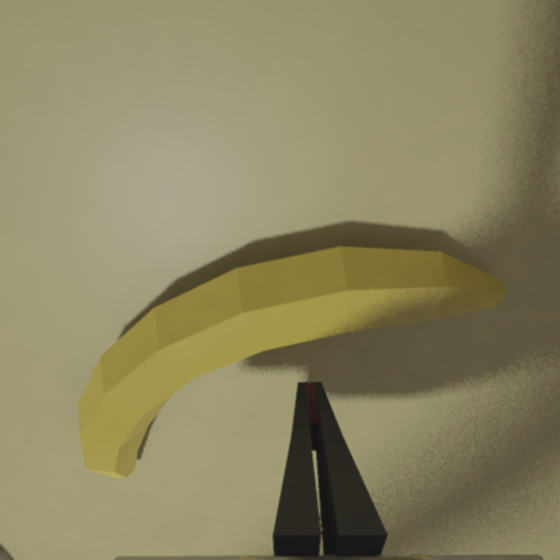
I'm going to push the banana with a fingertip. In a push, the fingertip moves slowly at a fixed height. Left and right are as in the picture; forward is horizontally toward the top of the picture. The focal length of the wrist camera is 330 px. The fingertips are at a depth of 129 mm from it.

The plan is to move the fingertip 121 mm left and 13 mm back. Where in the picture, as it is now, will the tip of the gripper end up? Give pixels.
[13, 417]

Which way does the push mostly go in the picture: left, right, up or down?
left

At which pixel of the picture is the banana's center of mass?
[210, 356]

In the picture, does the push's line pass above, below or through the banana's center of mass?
Below it

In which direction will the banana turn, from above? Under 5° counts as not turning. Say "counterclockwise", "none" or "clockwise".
clockwise
